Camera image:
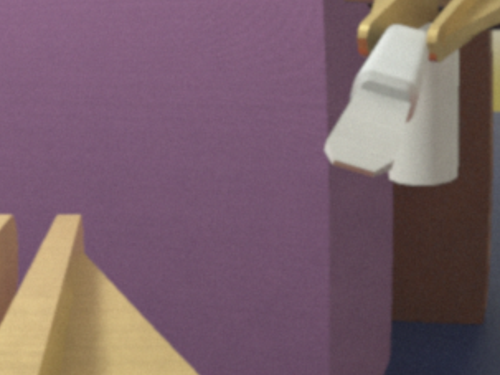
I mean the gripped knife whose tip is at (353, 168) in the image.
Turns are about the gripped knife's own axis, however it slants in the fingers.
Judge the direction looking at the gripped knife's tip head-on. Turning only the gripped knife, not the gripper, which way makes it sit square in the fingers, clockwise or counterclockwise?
counterclockwise

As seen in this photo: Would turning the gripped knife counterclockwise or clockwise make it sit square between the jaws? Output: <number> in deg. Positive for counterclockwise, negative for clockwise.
+14

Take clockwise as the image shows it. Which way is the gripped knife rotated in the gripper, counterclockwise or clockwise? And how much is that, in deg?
14° clockwise
